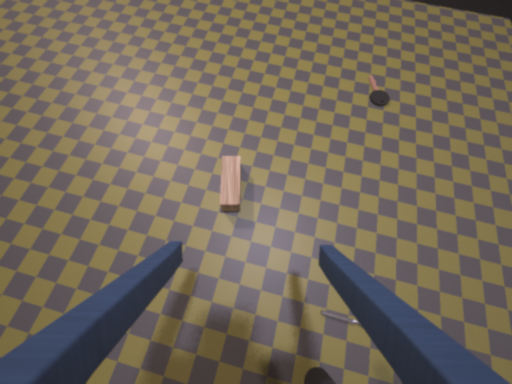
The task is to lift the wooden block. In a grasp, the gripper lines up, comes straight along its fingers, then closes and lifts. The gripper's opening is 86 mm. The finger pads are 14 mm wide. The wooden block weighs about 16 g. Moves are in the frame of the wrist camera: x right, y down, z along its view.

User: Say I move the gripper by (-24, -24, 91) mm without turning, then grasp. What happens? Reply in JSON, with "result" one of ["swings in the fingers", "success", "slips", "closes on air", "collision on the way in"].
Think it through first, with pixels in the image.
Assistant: Open fingertips: (188, 205) and (271, 207)
Their height above the table: 18 mm
Way in: clear.
The fingers overlap it by 5 mm from their tips.
Width at the pads: 20 mm
Once gripped, the pads press on it head-on.
Weight: about 16 g
Center of mass: (231, 183)
The pads can hold that.
Answer: {"result": "success"}
